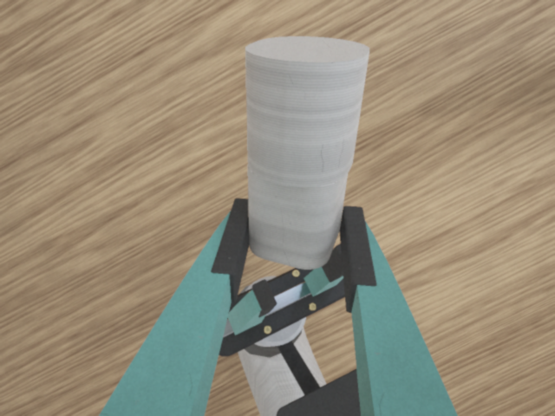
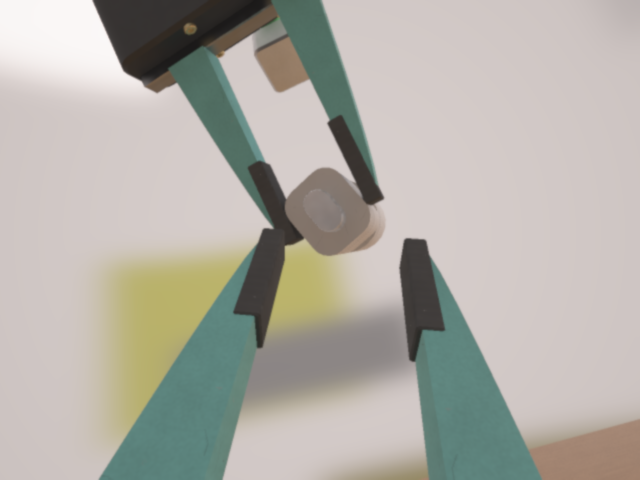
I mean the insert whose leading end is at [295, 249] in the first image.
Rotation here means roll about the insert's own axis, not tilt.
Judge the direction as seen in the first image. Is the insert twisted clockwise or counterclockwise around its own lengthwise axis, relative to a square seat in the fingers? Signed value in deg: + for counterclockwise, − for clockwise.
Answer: -15
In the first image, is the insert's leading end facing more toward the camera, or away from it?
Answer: Away
